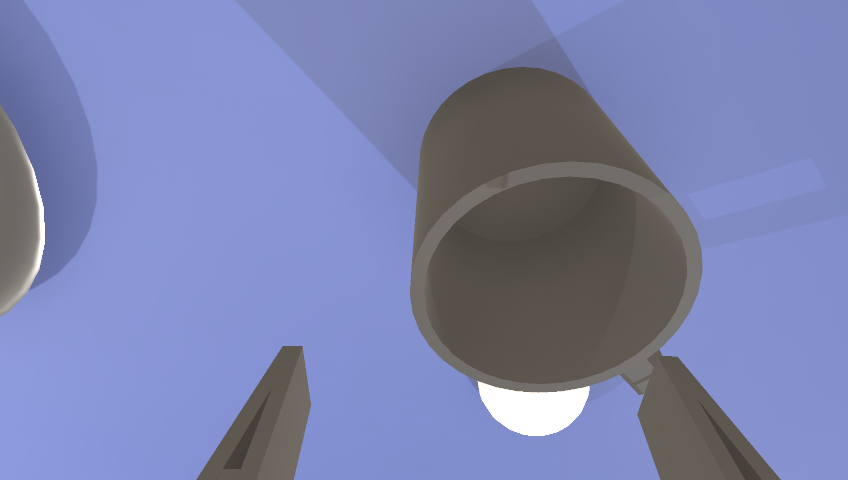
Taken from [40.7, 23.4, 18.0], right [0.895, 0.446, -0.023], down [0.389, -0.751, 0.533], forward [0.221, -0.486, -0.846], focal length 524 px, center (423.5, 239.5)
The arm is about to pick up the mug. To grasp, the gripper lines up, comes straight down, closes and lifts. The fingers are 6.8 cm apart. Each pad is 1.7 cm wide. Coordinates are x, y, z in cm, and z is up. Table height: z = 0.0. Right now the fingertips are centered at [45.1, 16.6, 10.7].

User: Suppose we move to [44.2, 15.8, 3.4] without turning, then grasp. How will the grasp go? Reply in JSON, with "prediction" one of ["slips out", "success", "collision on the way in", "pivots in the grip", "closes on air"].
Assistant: {"prediction": "success"}

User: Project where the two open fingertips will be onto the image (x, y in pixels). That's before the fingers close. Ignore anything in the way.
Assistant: [320, 214] and [532, 219]

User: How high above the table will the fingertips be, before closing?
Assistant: 3.4 cm

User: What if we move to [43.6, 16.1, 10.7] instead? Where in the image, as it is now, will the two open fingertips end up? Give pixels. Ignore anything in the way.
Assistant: [228, 369] and [569, 378]

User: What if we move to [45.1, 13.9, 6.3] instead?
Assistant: [307, 322] and [536, 328]

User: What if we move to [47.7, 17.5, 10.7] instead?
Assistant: [441, 392] and [777, 401]

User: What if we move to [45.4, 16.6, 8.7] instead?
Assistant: [335, 316] and [626, 323]

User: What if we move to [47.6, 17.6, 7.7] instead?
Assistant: [439, 294] and [712, 301]

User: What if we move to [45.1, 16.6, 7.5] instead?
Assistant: [333, 281] and [604, 288]
